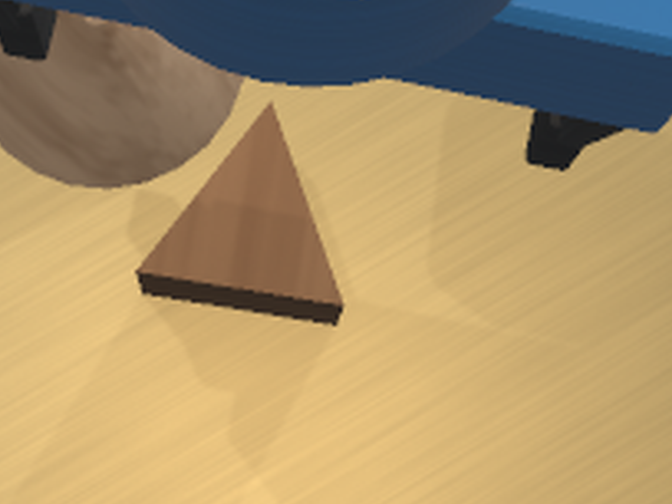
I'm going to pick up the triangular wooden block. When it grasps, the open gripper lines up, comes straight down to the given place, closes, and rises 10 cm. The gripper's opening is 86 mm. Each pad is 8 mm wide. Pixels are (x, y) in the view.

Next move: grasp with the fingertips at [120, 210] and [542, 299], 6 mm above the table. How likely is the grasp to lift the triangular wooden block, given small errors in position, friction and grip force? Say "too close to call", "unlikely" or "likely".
too close to call
